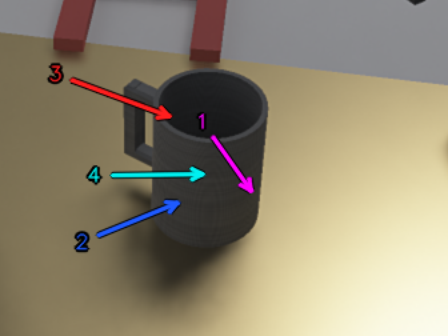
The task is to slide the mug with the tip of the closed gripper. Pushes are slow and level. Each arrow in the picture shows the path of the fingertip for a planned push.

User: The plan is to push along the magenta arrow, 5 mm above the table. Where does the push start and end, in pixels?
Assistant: From (213, 137) to (251, 190)

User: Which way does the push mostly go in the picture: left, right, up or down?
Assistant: down

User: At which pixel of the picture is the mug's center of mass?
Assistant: (199, 161)

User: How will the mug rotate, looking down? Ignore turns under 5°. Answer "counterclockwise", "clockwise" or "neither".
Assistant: clockwise
